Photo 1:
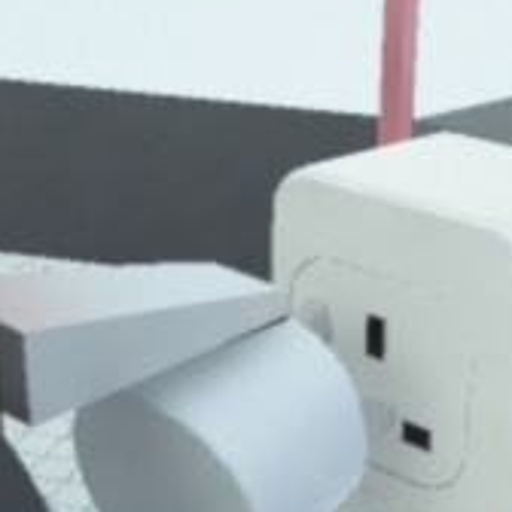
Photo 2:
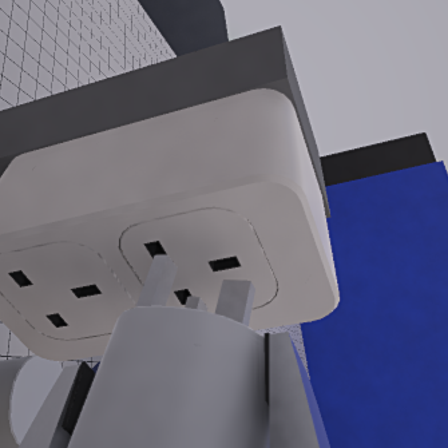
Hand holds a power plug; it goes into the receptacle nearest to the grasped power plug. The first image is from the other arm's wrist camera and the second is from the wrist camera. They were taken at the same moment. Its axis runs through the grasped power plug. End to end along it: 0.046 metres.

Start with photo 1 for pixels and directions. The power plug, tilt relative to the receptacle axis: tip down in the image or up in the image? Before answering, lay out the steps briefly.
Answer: Tip at x=328, y=351
30 mm back along its center line: x=227, y=444
If it were straight, that would be at x=207, y=403
The difference has a component of 46.0 px down in the image
At about 5.97 px/mm, that's 46.0 / 5.97 = 7.7 mm
Its back end leans asin(7.7 / 30) = 15° that way, so its tip points up in the image
Final answer: up

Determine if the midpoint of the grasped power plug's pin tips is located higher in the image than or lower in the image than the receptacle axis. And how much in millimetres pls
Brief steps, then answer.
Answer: Tip at x=328, y=351, receptacle at x=374, y=373
Gap along the axis ≈ 9.0 mm
Pushed straight in, it lands at x=360, y=337
Its miss has a component of 38.0 px up in the image
Scale that way ≈ 5.23 px/mm
Offset = 38.0 / 5.23 = 7.3 mm
Final answer: 7.3 mm higher
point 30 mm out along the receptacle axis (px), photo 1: x=261, y=425
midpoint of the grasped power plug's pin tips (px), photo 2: x=214, y=282
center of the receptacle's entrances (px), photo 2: x=200, y=268
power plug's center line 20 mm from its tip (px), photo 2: x=194, y=357
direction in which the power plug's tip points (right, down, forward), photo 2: [0.22, -0.69, 0.69]
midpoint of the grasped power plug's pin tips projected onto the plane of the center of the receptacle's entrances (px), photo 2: x=216, y=256

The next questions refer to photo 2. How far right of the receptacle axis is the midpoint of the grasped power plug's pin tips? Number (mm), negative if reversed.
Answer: 4.2

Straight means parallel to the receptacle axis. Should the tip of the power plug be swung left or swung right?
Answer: It should be swung left.

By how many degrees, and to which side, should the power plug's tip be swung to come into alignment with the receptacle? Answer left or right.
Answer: 9 degrees, left

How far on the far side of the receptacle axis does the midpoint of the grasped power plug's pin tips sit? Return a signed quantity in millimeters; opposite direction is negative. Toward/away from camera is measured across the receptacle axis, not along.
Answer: -6.0

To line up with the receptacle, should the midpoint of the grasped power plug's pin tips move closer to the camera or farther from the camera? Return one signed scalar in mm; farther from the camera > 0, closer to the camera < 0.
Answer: 6.0
